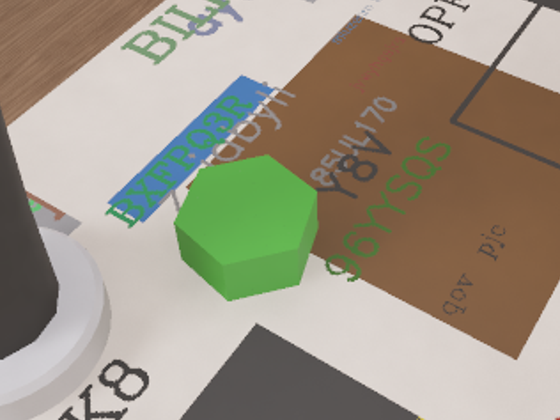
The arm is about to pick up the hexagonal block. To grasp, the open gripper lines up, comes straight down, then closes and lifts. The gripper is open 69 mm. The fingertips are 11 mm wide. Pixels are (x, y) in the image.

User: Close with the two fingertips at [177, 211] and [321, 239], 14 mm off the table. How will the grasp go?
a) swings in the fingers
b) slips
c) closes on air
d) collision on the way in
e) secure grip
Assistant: e
